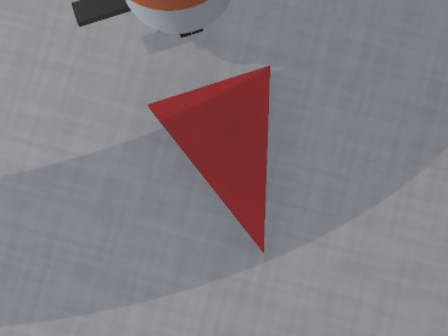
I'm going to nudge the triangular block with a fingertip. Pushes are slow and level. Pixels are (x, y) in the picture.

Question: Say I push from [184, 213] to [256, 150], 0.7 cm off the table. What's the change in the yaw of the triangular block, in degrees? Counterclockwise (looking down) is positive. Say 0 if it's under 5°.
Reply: 35
